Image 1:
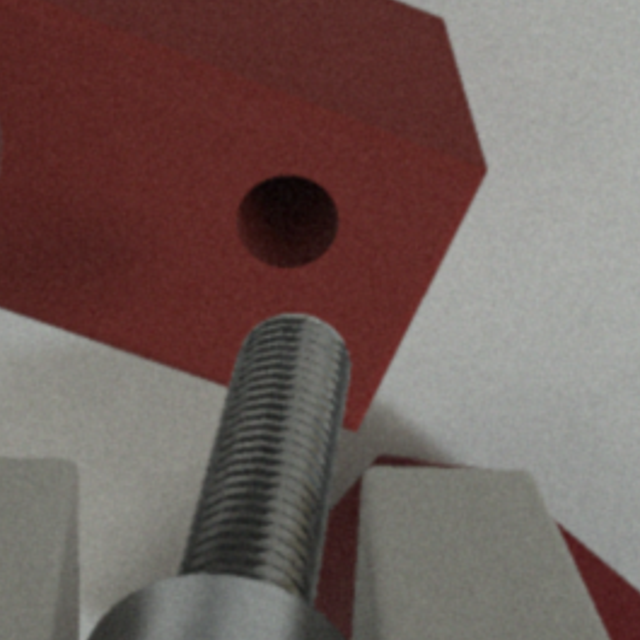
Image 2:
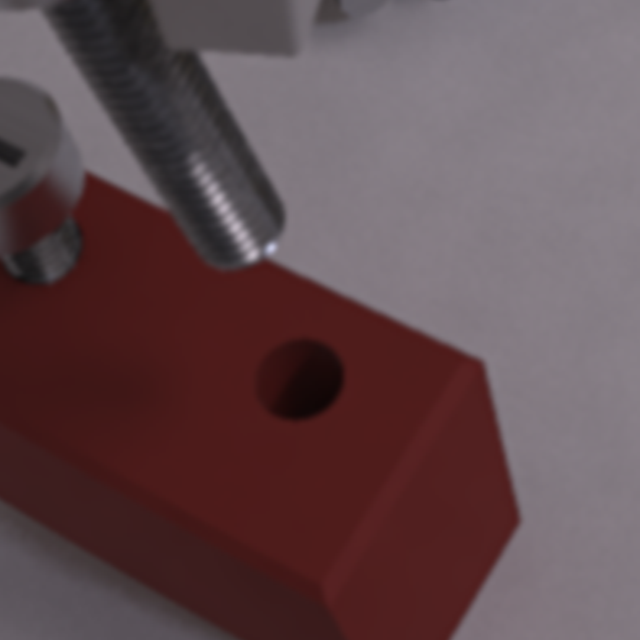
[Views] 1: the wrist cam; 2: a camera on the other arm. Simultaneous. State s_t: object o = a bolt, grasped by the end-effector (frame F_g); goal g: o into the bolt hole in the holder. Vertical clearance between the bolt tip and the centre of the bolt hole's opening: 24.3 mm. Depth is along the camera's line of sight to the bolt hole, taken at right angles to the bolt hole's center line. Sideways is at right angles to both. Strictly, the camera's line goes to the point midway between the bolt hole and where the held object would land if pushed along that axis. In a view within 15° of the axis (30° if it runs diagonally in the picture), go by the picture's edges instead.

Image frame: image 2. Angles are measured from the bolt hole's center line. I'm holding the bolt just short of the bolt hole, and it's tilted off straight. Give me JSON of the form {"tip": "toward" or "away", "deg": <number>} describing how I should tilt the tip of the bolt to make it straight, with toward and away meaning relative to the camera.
{"tip": "away", "deg": 4}
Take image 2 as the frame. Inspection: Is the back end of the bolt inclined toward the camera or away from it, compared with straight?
The back end is inclined 4° away from the camera.
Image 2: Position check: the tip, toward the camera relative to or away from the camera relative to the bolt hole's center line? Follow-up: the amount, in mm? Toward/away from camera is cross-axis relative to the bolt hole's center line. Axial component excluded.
Away, 0.6 mm
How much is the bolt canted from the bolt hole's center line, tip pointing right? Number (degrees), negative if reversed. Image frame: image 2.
6
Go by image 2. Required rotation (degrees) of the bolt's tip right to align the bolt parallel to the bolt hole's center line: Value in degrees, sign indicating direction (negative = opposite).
-6
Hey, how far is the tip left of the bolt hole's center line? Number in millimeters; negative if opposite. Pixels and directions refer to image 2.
-0.4
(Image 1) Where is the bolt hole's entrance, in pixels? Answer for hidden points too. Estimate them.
(287, 222)
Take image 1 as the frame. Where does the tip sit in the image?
(294, 361)
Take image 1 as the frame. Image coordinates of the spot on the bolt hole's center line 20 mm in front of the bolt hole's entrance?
(292, 340)
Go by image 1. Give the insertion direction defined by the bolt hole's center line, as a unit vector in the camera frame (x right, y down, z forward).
[-0.01, -0.46, 0.89]
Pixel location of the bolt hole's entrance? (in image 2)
(299, 379)
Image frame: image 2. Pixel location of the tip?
(241, 229)
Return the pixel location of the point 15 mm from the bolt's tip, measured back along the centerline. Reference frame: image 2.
(171, 115)
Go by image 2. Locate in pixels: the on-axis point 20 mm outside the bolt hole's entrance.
(250, 265)
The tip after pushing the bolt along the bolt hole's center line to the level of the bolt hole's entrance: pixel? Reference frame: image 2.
(301, 372)
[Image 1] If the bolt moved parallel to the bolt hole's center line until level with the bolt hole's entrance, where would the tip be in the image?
(288, 214)
